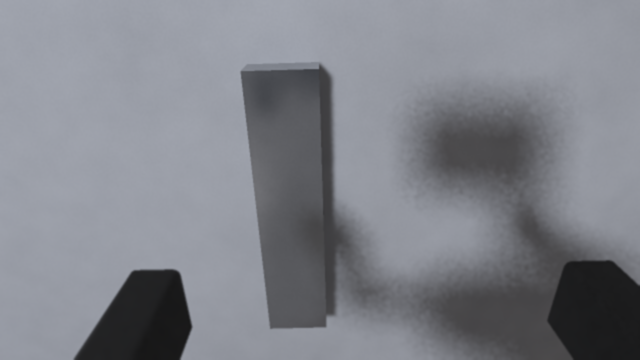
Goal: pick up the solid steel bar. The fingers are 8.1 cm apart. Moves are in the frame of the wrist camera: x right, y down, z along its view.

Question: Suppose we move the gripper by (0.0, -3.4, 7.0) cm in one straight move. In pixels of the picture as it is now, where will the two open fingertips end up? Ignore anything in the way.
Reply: (245, 161) and (448, 156)

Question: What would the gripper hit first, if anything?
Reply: Nothing
